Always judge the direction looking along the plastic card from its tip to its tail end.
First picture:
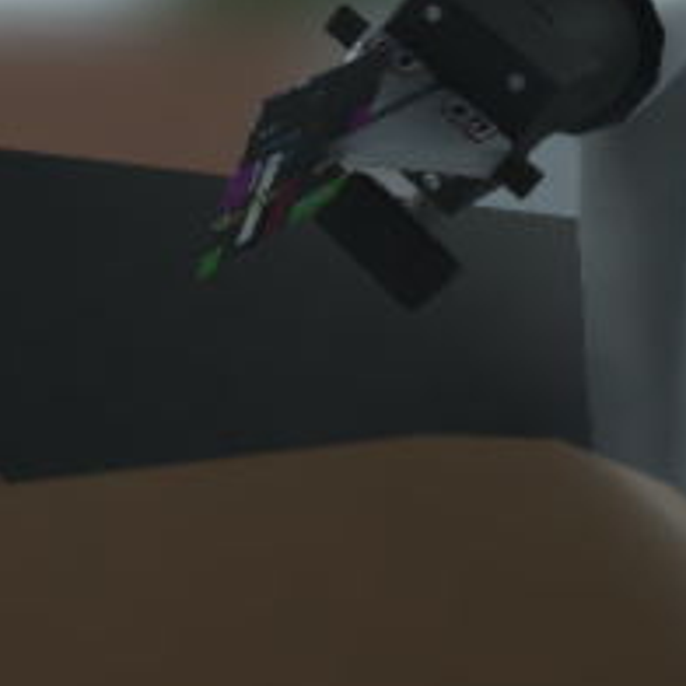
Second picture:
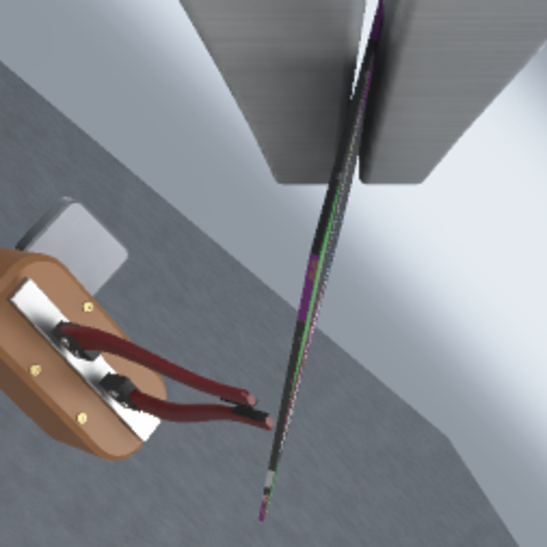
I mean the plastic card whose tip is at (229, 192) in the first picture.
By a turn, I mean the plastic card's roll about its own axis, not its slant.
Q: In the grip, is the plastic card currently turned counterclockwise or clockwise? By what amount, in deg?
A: Counterclockwise, 14.6 degrees

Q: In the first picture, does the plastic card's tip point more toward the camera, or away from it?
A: Toward

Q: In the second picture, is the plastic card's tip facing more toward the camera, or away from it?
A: Away
